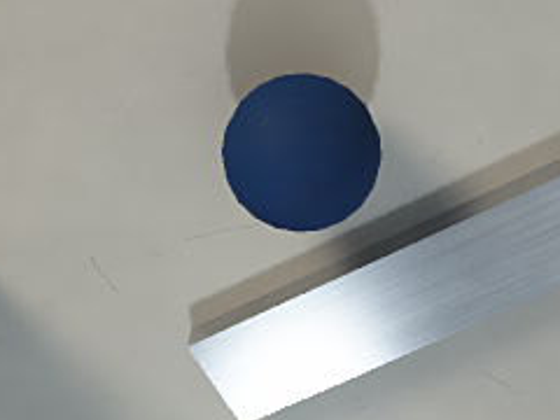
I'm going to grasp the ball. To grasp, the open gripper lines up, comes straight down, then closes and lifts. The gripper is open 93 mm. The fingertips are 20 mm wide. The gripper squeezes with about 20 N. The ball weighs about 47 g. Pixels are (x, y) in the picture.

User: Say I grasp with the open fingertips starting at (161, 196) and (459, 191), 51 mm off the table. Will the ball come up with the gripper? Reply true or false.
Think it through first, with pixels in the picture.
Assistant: Way in: clear.
The fingers overlap it by 2 mm from their tips.
They meet a corner or a slope.
That's too steep for friction to hold.
Answer: false
